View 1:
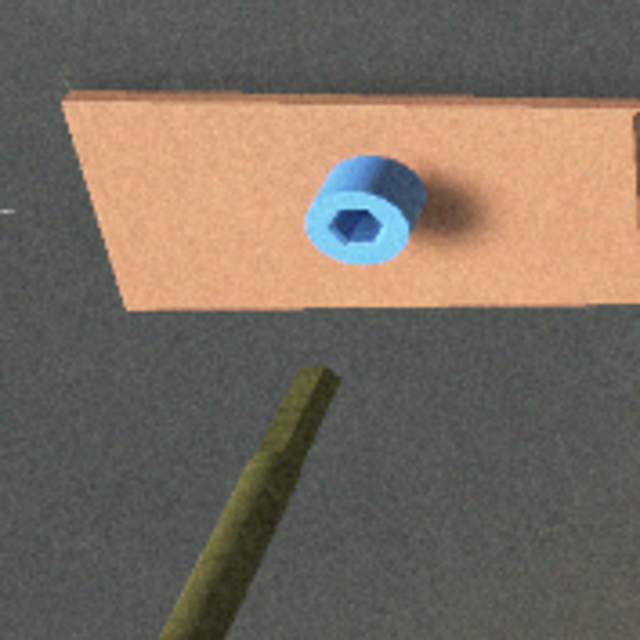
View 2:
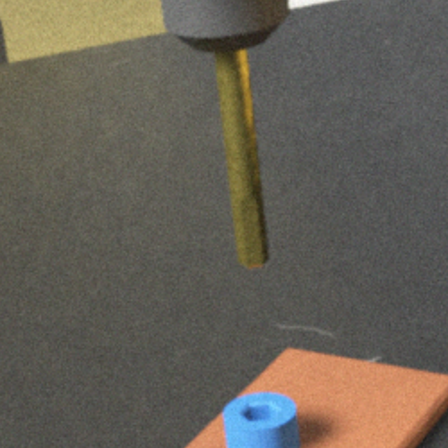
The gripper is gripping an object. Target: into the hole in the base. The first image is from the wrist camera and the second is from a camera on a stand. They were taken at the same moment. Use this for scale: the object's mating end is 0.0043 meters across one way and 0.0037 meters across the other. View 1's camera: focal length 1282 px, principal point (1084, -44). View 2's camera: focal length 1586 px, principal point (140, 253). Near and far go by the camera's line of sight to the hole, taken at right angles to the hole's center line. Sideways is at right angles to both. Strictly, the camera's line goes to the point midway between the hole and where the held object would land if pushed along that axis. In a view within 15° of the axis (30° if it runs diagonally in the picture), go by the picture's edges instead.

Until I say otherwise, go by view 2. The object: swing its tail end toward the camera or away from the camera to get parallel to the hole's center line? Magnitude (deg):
0 deg

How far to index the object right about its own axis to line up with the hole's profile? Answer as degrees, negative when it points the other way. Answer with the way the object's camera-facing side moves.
-5

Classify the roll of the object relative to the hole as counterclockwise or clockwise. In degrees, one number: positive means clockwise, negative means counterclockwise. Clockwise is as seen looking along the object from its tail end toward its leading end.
-5

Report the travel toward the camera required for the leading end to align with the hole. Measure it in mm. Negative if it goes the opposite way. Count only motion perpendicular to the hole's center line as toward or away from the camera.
3.2

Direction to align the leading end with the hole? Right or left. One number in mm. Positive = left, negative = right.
1.5

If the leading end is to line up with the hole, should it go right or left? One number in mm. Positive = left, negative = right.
1.5
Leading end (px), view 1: (318, 378)
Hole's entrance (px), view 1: (357, 228)
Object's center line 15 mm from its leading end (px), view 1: (251, 517)
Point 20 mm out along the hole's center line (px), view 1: (283, 371)
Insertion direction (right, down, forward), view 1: [-0.14, -0.49, 0.86]
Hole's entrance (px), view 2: (259, 410)
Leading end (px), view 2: (254, 262)
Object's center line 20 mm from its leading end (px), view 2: (238, 123)
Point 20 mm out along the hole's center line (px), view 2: (244, 282)
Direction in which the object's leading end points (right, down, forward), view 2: [0.13, 0.90, 0.41]
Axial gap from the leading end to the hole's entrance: 21.3 mm
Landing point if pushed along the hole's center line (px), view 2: (269, 398)
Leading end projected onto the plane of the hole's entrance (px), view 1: (392, 226)

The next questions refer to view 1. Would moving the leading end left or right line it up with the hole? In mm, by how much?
3.0 mm left

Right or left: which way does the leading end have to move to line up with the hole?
Left
